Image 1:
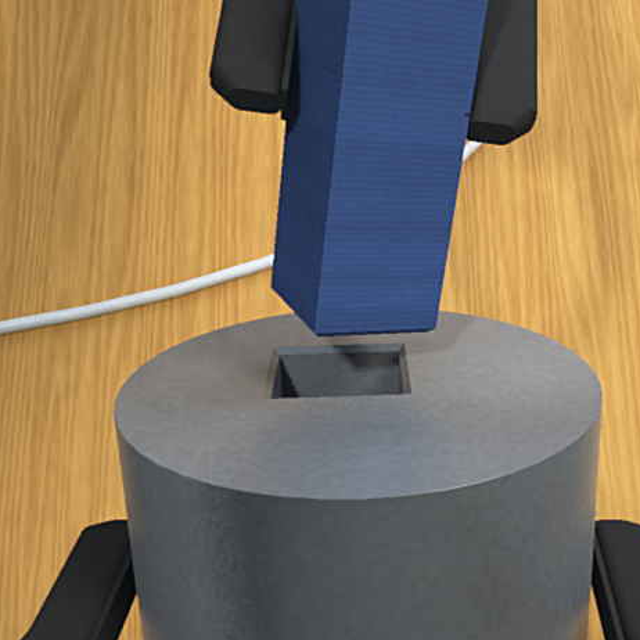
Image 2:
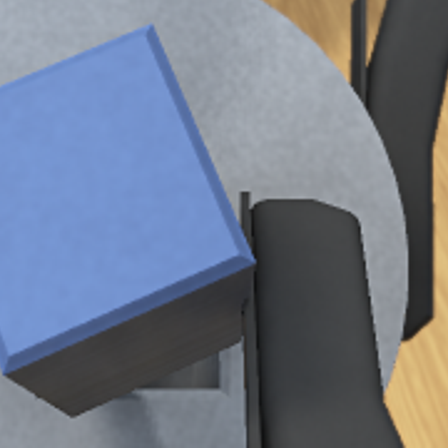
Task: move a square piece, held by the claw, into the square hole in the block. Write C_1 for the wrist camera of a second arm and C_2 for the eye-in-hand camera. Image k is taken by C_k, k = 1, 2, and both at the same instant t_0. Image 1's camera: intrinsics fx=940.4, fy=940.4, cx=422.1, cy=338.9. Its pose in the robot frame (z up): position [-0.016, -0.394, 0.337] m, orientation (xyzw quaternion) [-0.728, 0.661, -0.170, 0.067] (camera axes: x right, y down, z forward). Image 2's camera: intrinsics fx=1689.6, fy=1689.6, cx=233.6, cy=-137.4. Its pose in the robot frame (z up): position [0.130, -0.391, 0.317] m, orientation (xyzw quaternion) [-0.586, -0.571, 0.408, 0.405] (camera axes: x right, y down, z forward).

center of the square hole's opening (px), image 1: (338,368)
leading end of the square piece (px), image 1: (350,313)
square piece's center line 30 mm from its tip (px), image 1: (386,20)
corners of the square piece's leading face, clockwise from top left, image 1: (277,294), (379,292), (426,332), (317,337)
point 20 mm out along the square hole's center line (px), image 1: (330,186)
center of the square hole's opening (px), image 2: (135,299)
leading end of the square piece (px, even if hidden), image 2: (123,295)
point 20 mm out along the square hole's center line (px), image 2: (166,274)
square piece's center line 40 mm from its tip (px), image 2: (87,209)
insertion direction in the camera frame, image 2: [-0.16, 0.32, 0.93]
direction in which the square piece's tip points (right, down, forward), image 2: [-0.01, 0.35, 0.94]
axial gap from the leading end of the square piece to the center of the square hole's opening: 6.3 mm
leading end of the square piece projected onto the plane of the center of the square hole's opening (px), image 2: (115,301)
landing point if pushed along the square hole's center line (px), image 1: (352,367)
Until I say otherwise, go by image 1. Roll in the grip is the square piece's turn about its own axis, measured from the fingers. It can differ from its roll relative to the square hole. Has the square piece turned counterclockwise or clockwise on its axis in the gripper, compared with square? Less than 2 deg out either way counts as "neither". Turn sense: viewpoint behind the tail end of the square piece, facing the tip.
counterclockwise
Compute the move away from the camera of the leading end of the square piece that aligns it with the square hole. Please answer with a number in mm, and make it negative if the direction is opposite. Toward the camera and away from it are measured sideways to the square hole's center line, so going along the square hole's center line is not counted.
-0.2
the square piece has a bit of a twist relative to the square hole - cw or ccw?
ccw
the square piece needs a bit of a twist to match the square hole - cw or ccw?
cw
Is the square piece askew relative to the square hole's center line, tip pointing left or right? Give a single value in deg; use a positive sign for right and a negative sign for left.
-8
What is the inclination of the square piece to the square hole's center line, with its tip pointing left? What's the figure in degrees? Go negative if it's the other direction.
+8
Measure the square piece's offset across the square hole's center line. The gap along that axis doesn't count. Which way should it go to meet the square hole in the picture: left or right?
Left
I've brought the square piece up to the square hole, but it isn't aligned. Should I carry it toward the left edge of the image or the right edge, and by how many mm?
The left edge, 1.6 mm
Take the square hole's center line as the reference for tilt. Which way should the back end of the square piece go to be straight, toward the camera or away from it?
Away from the camera, by 2°.
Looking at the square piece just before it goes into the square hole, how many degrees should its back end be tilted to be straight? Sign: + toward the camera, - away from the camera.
-2°
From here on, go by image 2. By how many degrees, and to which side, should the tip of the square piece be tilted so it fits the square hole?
8° to the left
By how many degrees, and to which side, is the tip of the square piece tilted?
8° to the right
